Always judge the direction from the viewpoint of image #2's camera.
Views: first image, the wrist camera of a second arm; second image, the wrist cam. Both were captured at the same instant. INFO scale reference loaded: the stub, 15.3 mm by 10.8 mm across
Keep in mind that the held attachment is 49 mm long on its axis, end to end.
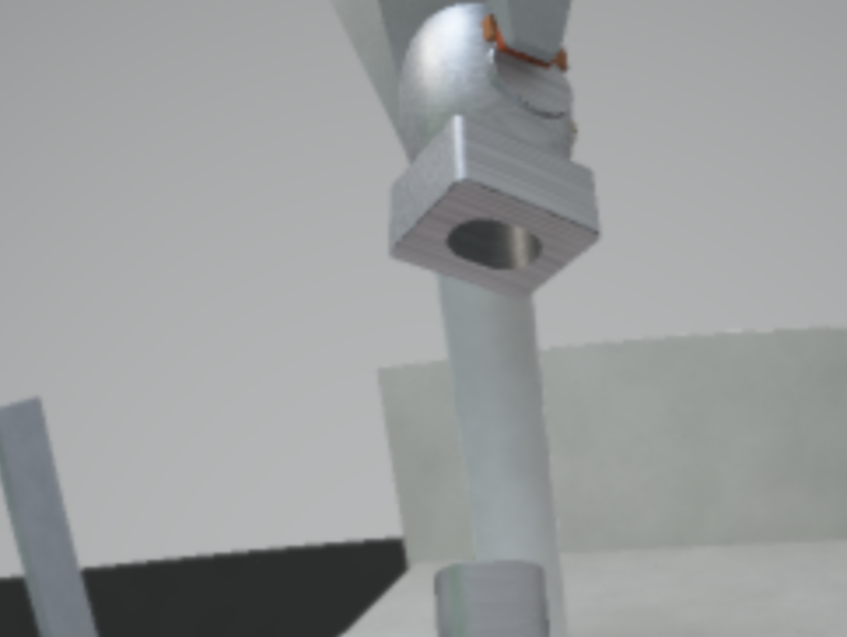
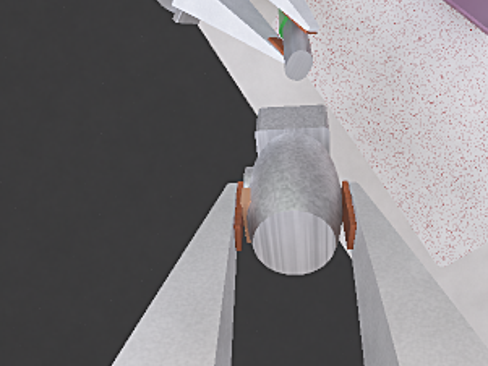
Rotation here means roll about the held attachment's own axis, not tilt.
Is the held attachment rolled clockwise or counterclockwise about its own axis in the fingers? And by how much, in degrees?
counterclockwise, 4 deg
